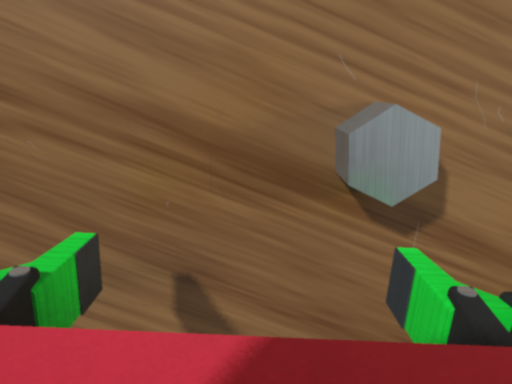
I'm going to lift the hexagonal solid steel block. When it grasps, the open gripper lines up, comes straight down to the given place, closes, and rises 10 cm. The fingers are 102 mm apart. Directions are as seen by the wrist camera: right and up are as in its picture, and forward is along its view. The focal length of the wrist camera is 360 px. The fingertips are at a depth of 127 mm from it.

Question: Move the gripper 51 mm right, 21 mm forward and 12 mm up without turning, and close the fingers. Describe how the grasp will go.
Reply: The fingers miss it, and close on air.

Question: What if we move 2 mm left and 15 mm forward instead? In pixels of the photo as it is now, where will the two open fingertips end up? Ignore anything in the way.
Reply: [113, 254] and [372, 266]

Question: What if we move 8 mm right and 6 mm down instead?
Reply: [124, 278] and [413, 291]
